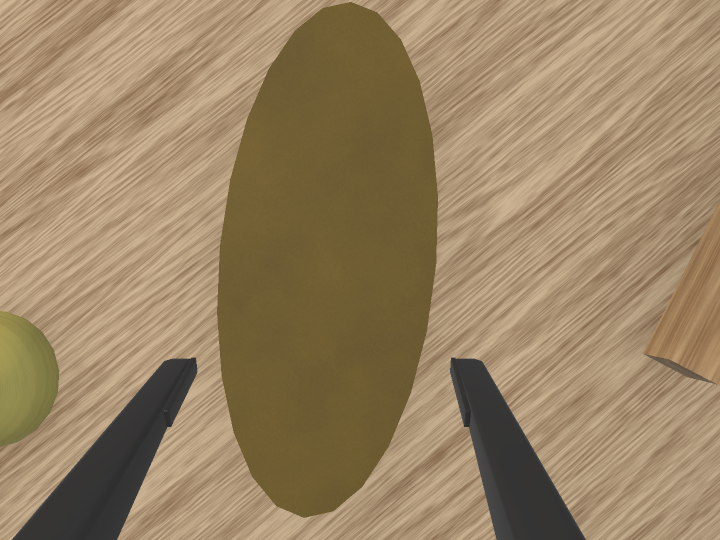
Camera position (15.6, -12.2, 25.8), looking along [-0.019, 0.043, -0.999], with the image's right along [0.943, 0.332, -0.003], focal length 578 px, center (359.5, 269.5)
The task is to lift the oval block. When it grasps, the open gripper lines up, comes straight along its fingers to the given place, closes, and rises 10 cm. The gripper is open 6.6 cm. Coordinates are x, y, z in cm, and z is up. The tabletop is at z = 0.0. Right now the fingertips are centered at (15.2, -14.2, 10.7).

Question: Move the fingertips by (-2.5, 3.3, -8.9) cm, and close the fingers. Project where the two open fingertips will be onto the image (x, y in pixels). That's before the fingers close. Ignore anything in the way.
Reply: (230, 244) and (387, 244)

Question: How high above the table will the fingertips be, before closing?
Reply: 1.7 cm

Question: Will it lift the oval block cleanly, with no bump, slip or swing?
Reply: No.

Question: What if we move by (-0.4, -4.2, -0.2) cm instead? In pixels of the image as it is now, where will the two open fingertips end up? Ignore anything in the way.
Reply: (132, 509) and (384, 510)

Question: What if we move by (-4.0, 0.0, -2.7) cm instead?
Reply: (100, 310) and (313, 310)

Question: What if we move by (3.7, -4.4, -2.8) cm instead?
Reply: (287, 532) and (503, 533)

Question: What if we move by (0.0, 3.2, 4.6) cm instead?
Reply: (184, 230) and (544, 230)
